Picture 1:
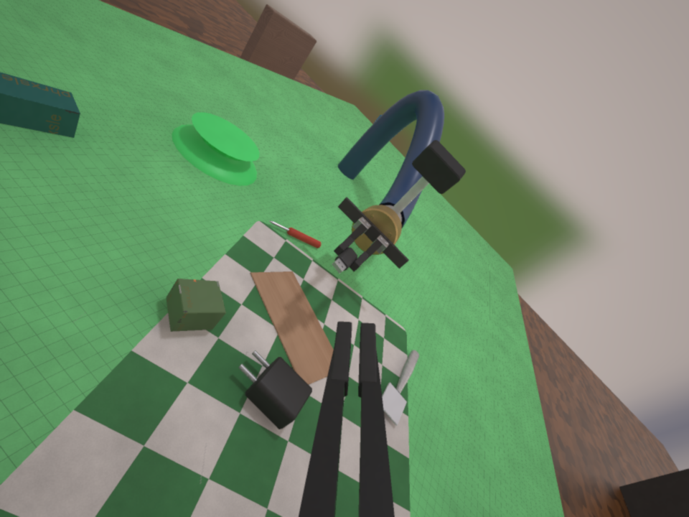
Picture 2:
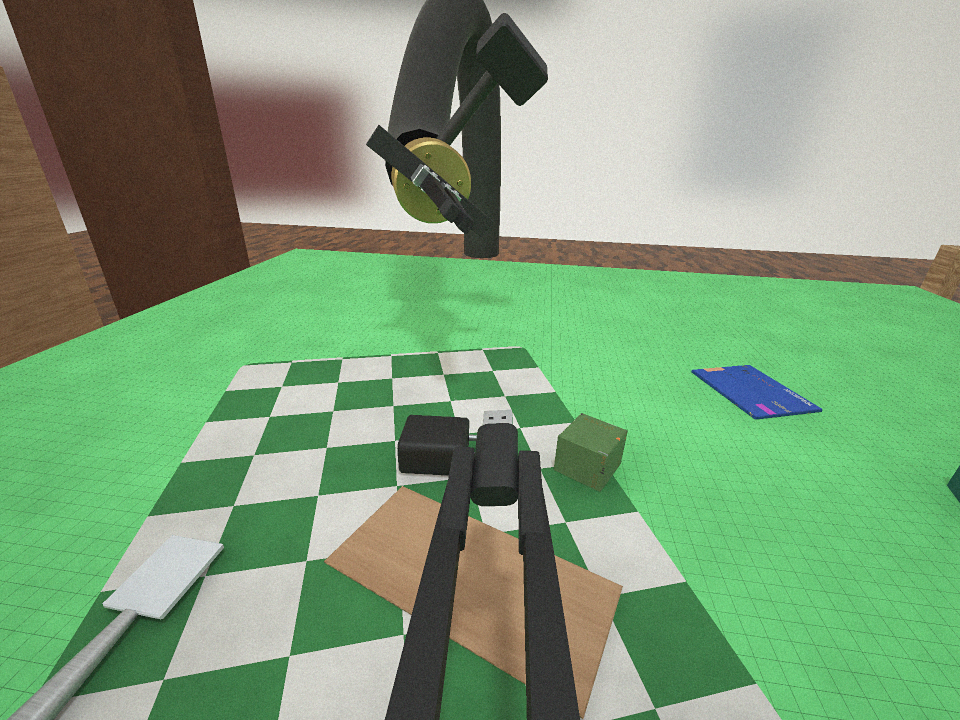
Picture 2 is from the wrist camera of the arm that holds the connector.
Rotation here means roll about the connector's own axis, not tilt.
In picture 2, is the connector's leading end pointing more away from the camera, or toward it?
away

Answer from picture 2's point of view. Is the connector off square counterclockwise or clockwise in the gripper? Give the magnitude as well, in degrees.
counterclockwise, 8°
